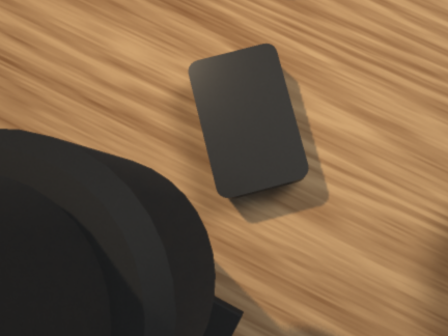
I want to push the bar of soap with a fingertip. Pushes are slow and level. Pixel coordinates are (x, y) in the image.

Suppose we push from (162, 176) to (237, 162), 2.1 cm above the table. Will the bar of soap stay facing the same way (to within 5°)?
No
